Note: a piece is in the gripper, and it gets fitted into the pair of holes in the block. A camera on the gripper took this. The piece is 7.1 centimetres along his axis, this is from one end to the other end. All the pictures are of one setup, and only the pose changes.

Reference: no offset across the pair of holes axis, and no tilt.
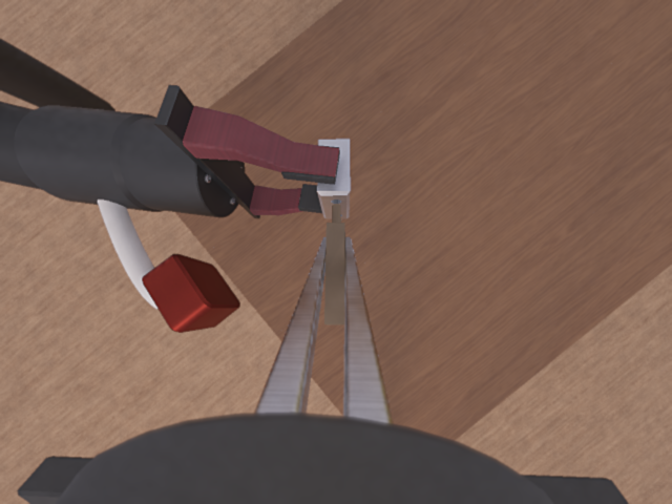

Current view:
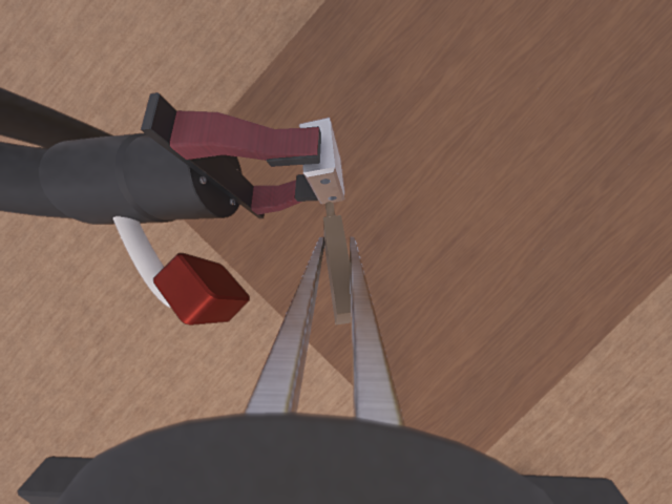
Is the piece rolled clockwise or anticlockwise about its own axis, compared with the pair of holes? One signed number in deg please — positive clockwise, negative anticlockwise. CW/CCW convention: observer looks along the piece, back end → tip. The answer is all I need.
+12
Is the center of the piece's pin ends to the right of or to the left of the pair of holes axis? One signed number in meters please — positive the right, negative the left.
-0.0016
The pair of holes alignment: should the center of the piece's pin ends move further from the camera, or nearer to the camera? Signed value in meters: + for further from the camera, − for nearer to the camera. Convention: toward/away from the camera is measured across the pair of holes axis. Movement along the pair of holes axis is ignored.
-0.0072
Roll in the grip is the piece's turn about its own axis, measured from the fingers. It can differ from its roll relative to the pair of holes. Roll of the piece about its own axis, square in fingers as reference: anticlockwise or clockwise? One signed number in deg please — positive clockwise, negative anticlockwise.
+4
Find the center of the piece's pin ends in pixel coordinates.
(329, 213)

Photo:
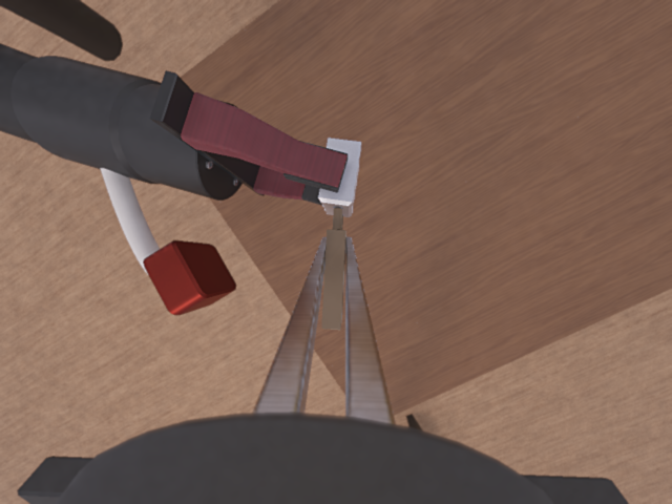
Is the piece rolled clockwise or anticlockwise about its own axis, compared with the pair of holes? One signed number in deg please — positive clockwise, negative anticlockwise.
0
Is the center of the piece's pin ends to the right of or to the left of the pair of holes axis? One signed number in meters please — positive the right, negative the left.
+0.0001
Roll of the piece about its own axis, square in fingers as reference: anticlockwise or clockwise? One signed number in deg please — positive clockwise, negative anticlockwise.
-1
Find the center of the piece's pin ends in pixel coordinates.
(338, 211)
